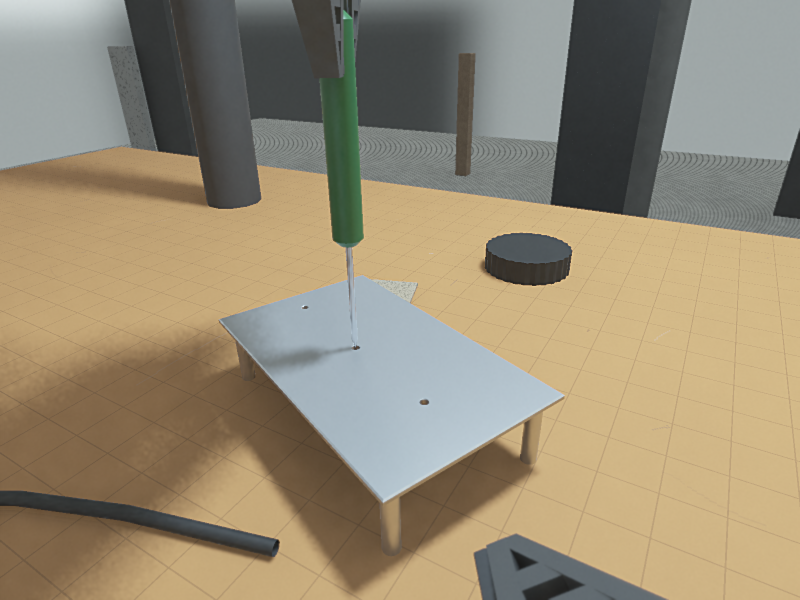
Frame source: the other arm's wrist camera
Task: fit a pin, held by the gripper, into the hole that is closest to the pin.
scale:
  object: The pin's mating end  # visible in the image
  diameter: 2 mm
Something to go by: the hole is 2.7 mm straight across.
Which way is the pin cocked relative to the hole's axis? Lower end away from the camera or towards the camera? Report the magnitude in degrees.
0°
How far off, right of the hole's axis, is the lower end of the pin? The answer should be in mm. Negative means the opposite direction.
-0.1
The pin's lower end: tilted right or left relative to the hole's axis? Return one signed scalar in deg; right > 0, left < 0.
0
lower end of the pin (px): (355, 347)
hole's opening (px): (355, 347)
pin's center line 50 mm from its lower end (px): (345, 196)
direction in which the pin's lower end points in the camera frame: [0.02, 0.89, 0.45]
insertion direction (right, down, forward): [0.02, 0.89, 0.46]
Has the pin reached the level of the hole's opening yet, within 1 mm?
yes
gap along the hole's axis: 0.2 mm
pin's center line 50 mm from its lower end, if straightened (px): (345, 196)
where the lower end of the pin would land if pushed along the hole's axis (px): (355, 347)
